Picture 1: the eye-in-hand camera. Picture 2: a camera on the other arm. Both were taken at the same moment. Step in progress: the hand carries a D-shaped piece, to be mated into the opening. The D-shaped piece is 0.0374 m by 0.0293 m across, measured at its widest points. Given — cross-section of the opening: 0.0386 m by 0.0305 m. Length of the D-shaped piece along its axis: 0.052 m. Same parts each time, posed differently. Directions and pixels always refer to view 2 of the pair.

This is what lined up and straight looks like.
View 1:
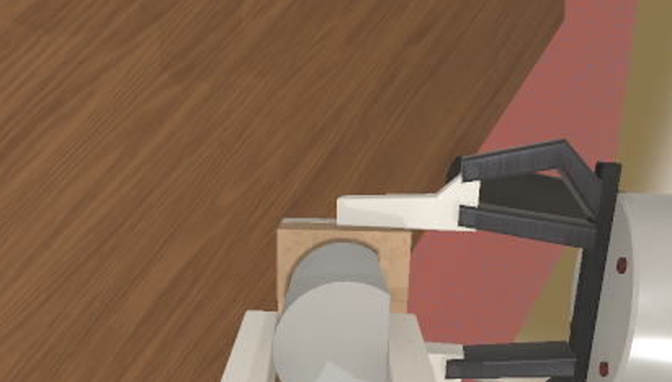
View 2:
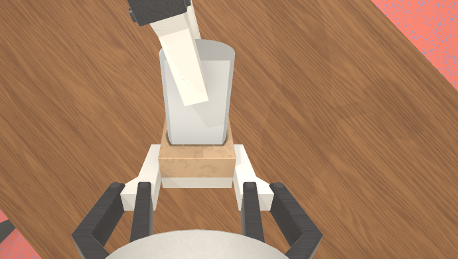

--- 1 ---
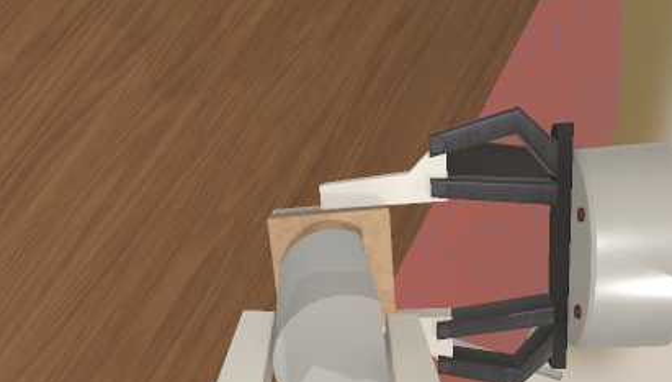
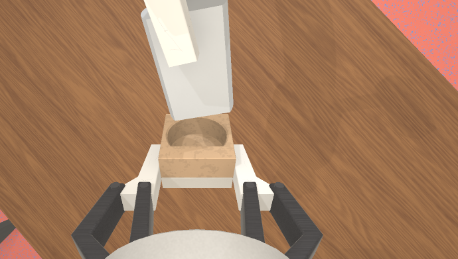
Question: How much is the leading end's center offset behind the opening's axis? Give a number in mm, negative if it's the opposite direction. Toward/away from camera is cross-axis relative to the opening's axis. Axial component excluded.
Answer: -0.1
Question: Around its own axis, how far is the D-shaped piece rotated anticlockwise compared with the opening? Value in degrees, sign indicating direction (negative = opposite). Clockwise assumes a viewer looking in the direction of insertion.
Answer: 3
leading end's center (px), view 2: (201, 105)

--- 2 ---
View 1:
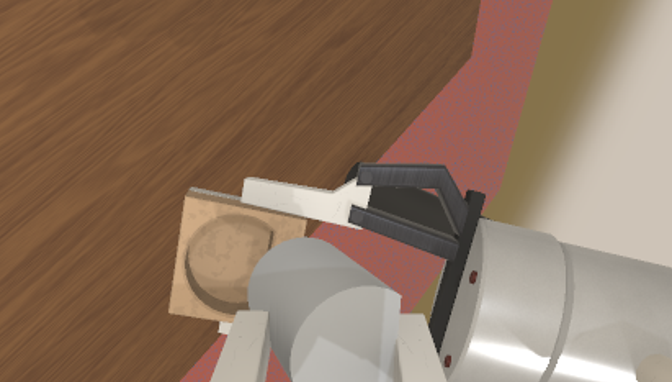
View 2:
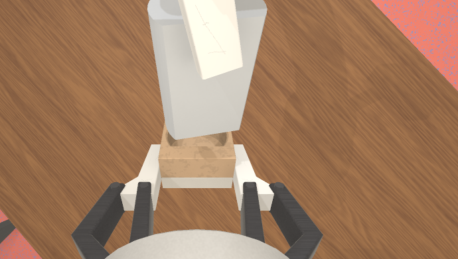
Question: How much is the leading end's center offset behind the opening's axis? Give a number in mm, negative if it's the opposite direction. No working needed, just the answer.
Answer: -21.7
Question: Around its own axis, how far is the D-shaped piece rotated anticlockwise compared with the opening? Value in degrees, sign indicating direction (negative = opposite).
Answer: 11
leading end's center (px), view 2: (202, 118)

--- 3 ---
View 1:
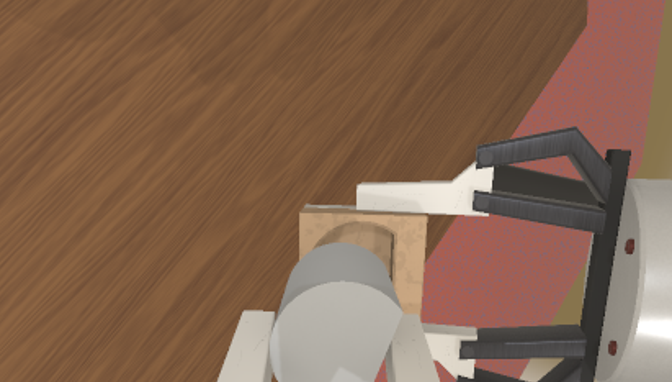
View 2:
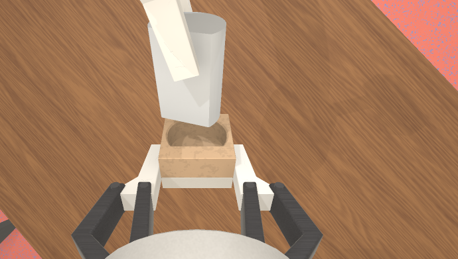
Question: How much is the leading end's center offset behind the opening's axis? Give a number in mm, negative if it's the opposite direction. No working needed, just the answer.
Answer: 7.2
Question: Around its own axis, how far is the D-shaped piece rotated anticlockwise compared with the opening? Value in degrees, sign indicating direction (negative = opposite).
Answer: -19
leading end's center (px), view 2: (190, 112)
